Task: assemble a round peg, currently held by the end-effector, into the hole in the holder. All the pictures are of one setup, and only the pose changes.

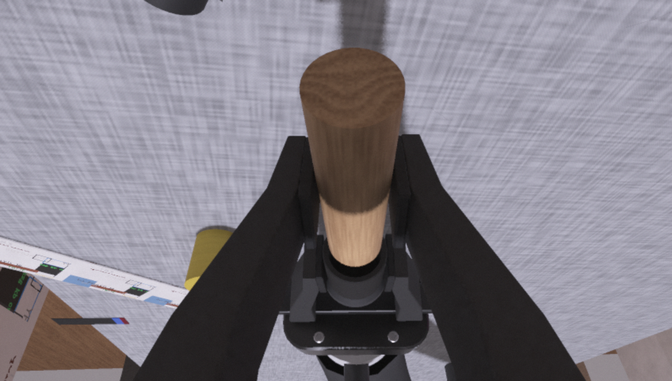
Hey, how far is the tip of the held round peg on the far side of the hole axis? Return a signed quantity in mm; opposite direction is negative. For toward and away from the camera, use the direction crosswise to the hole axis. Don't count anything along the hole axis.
0.0
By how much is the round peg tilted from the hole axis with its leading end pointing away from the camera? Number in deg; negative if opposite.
0
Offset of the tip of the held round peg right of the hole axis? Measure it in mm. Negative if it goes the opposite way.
0.0
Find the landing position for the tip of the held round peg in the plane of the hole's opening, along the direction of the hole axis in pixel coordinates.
(354, 250)
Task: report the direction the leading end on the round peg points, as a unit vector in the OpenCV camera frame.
[0.03, 0.47, 0.88]

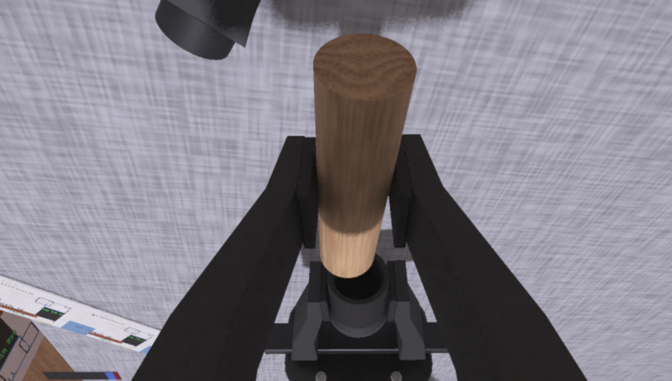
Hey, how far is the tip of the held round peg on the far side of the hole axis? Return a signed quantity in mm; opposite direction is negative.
-1.8
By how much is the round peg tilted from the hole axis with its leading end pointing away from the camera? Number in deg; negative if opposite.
3
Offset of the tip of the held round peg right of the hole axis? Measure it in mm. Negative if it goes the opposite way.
-3.2
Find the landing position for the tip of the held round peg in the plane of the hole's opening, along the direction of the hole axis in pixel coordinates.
(348, 280)
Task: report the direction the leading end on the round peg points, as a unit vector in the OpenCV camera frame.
[-0.03, 0.57, 0.82]
